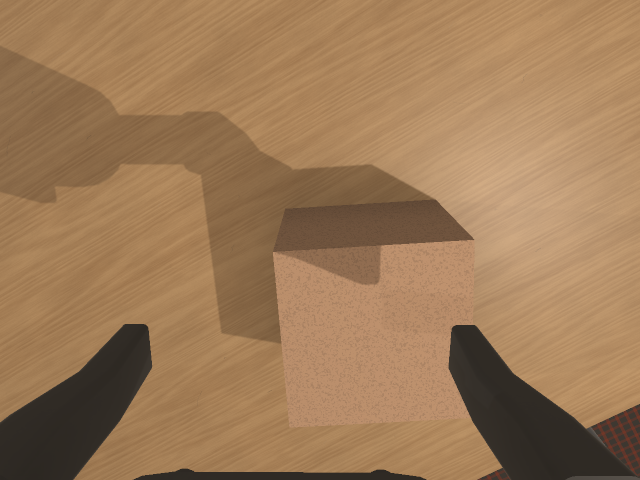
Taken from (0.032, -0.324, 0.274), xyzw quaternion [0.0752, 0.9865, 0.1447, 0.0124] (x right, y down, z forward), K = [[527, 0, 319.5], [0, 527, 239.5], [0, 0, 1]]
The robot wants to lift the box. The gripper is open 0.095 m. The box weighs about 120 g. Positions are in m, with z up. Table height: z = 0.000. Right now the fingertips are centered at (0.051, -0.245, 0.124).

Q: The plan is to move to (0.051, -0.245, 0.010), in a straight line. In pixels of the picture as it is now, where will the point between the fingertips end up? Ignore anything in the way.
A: (308, 243)

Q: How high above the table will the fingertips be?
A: 0.010 m

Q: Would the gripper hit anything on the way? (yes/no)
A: yes

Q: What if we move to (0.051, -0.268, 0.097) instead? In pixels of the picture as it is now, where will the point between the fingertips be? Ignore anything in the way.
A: (292, 253)

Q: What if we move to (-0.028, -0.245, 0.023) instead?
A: (466, 227)
